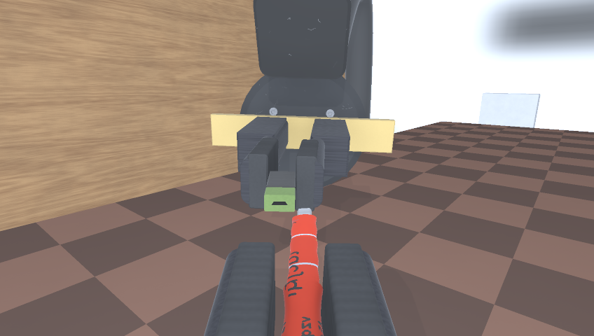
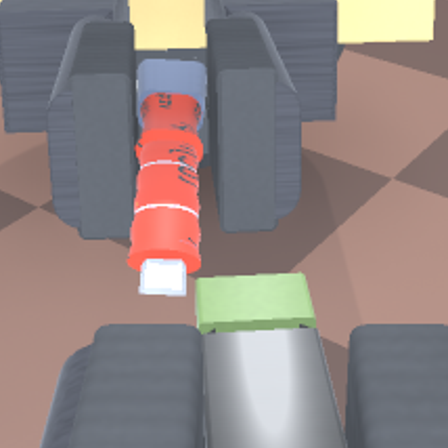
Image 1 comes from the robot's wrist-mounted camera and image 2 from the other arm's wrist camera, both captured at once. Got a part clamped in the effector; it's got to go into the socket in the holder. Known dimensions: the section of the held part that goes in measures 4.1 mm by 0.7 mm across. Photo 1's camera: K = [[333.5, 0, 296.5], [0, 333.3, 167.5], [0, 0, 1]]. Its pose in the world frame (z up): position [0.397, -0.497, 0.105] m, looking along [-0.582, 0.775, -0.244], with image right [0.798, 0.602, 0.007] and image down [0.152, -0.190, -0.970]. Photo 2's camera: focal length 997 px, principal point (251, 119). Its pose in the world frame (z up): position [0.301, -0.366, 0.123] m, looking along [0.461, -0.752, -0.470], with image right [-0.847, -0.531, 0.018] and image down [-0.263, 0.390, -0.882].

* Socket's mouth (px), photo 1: (279, 203)
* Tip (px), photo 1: (304, 209)
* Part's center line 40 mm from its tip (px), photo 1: (302, 316)
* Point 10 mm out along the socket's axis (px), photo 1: (277, 218)
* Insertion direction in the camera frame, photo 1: [0.00, -0.30, 0.95]
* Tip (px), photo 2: (163, 291)
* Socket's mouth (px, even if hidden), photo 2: (250, 302)
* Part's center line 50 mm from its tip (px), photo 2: (171, 103)
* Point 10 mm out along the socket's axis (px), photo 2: (241, 240)
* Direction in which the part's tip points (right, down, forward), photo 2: [0.06, 0.34, -0.94]
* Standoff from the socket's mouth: 0.29 cm
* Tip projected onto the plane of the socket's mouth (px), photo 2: (163, 311)
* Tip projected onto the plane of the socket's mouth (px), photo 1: (304, 205)
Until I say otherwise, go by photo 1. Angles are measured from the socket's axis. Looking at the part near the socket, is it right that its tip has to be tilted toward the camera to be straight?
No
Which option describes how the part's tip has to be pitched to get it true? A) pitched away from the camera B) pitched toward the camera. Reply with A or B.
A
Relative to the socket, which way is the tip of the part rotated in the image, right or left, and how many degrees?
Right, 1.6 degrees
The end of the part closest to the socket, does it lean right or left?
It leans right.
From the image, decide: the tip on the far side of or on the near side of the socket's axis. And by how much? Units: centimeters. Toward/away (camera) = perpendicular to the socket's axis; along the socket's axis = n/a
Far side, 0.03 cm
